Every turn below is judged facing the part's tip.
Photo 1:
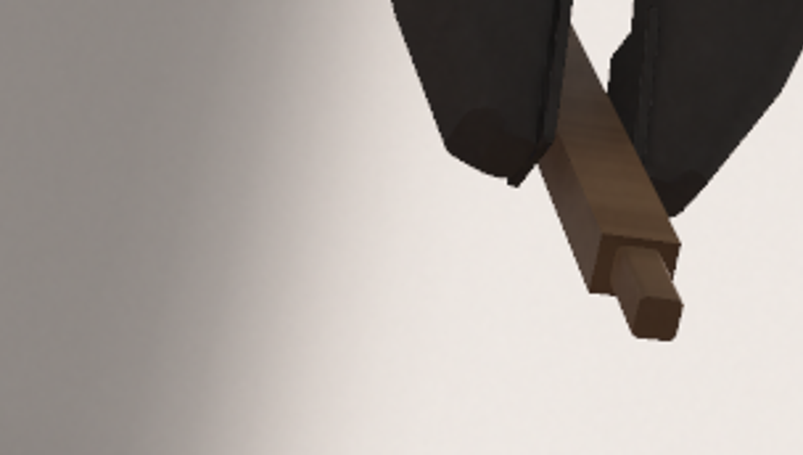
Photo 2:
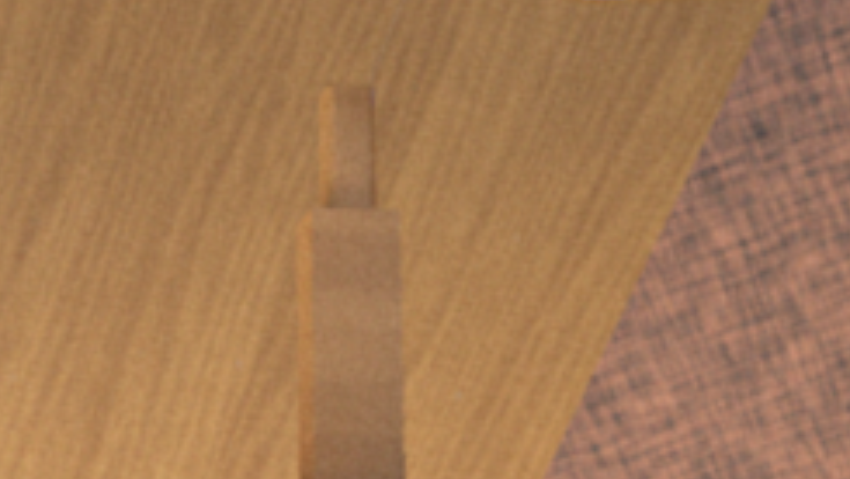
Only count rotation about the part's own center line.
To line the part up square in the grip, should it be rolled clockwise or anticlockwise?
Clockwise

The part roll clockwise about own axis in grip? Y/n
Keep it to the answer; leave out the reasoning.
No
